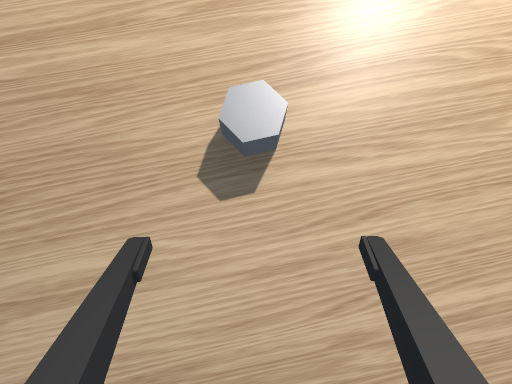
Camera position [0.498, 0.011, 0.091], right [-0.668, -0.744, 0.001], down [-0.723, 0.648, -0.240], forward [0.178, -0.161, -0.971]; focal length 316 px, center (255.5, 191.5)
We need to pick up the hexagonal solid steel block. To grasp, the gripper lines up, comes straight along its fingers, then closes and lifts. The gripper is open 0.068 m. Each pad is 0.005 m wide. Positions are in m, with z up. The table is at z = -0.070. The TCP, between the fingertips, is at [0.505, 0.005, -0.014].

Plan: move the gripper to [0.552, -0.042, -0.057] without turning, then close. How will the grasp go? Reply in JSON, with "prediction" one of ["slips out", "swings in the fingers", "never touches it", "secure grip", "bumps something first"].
{"prediction": "secure grip"}

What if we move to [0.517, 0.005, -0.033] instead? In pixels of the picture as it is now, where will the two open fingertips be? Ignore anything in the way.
[147, 222] and [320, 221]

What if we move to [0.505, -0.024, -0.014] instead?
[219, 184] and [418, 183]
